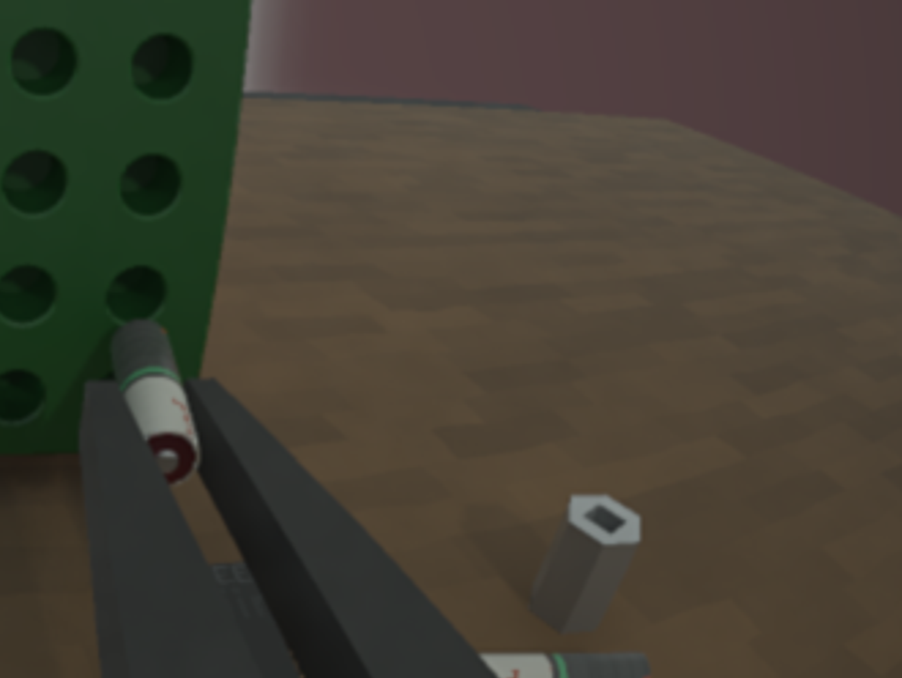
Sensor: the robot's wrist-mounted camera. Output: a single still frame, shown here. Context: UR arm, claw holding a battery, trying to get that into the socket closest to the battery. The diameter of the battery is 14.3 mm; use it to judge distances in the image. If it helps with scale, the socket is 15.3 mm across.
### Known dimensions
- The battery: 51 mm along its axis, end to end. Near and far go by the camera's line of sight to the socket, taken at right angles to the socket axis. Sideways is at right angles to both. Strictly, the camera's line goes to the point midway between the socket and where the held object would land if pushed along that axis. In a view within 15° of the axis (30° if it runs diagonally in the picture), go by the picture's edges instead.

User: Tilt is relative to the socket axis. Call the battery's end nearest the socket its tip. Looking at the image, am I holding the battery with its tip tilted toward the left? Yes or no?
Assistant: No

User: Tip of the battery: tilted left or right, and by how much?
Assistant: Right by 8°

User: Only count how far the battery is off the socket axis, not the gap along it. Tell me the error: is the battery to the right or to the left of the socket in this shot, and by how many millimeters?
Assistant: To the left, 5.8 millimeters

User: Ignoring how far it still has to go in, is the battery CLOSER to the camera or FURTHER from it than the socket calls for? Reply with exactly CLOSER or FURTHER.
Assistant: FURTHER

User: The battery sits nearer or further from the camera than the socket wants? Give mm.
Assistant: Further, 7.4 mm.
